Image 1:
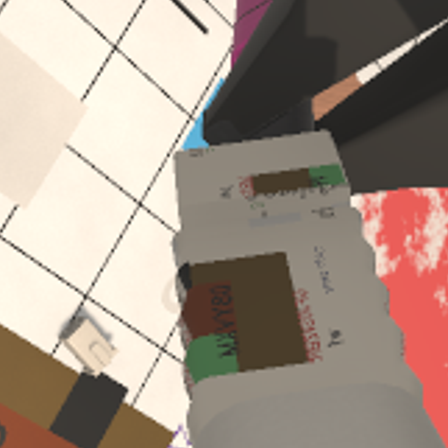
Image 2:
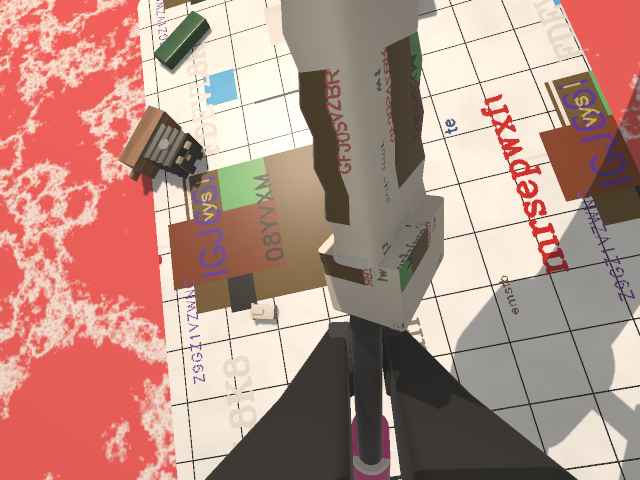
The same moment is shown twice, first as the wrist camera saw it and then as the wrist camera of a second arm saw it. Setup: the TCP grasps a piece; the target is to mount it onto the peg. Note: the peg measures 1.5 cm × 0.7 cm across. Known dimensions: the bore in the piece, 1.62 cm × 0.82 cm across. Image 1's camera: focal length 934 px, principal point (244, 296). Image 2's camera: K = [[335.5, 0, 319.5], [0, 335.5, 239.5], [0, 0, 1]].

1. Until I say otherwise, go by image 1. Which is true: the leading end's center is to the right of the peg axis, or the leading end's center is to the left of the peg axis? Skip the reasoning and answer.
Left
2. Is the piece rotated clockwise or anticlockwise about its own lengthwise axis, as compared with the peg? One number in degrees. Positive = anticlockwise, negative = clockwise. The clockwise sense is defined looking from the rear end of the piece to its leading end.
-26
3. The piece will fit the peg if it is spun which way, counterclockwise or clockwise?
counterclockwise
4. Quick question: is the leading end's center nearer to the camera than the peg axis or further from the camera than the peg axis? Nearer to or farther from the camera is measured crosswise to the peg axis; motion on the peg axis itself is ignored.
Nearer
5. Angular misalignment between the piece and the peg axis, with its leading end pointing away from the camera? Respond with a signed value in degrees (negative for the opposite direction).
-2
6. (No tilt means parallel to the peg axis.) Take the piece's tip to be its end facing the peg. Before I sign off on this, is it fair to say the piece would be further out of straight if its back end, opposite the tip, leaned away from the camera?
Yes
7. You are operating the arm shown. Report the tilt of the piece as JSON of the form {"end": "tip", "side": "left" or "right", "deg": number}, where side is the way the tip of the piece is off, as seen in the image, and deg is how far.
{"end": "tip", "side": "left", "deg": 8}
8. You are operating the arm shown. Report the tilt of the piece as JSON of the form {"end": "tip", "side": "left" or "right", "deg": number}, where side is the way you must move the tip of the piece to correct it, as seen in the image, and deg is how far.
{"end": "tip", "side": "right", "deg": 8}
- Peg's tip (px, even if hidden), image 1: (274, 182)
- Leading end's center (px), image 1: (255, 184)
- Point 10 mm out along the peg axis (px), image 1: (274, 216)
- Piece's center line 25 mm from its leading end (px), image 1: (278, 286)
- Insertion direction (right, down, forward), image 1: [0.03, -0.61, 0.79]
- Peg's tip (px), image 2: (365, 309)
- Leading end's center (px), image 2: (390, 281)
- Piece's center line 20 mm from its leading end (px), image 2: (381, 198)
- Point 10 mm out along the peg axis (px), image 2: (364, 273)
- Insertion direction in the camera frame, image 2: [0.09, 0.87, 0.49]
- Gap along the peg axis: 8.1 mm
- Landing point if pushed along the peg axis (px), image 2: (390, 310)
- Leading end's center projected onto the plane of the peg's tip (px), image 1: (256, 157)
